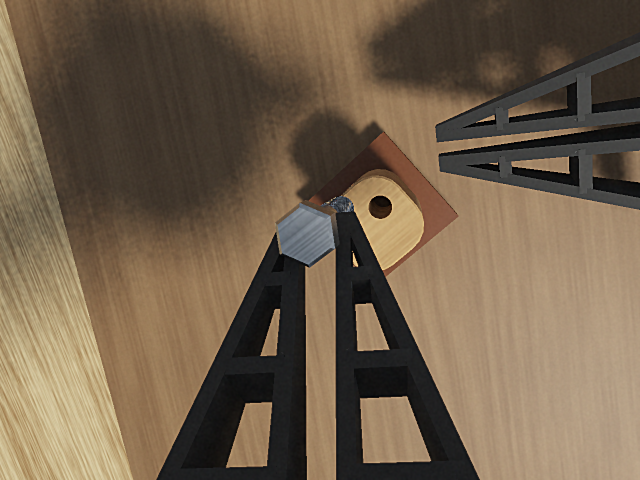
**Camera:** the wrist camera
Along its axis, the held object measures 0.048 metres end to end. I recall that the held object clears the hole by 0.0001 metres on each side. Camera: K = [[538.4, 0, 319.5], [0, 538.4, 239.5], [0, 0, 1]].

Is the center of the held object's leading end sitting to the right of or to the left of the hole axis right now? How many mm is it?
left, 10.4 mm
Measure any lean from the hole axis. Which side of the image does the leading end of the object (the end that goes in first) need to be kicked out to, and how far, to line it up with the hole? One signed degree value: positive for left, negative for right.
3°
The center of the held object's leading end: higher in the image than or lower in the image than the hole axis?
higher
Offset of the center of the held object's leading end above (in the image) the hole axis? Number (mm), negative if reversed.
3.2
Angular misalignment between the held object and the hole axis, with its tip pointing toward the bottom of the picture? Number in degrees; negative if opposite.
1
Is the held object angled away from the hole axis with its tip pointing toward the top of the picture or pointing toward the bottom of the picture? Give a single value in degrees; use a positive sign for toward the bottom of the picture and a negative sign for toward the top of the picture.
1
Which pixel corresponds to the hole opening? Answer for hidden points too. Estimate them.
(380,207)
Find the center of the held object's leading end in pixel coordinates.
(341,208)
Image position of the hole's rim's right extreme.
(392,207)
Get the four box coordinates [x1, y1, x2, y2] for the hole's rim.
[368, 195, 392, 218]
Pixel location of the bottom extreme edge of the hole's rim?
(380,218)
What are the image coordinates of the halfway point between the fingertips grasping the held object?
(319,220)
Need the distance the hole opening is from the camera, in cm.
18.9 cm
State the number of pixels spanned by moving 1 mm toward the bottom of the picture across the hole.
2.9
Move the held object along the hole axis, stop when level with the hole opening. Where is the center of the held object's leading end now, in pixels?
(350,197)
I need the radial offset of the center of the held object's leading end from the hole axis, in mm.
10.9 mm
